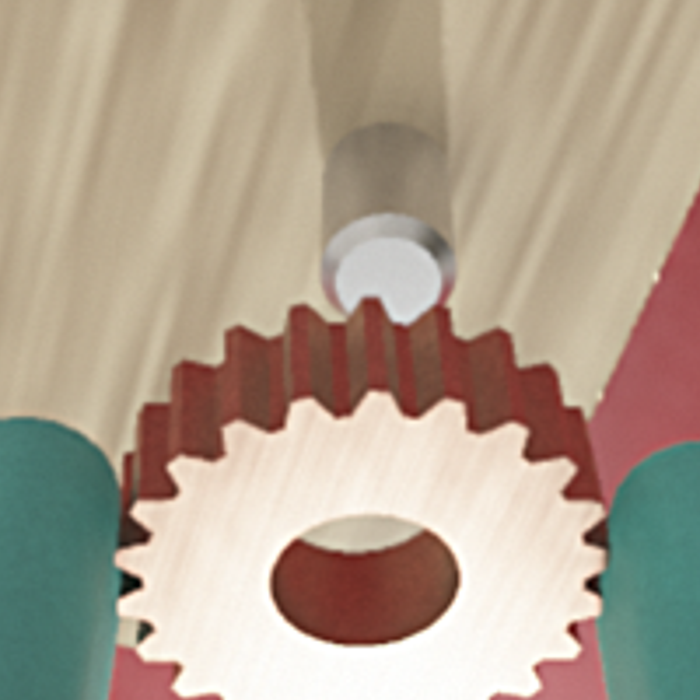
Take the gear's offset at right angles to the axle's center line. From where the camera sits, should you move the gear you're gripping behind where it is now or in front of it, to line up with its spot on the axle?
Behind
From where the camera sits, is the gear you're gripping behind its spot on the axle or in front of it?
In front
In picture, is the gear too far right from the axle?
No
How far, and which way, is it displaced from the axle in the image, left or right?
2.7 mm left
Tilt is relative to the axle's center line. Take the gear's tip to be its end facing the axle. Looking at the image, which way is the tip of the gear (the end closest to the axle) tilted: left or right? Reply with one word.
left
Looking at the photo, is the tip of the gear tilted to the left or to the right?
To the left.
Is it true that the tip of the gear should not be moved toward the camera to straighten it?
Yes
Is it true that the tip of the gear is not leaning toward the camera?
No
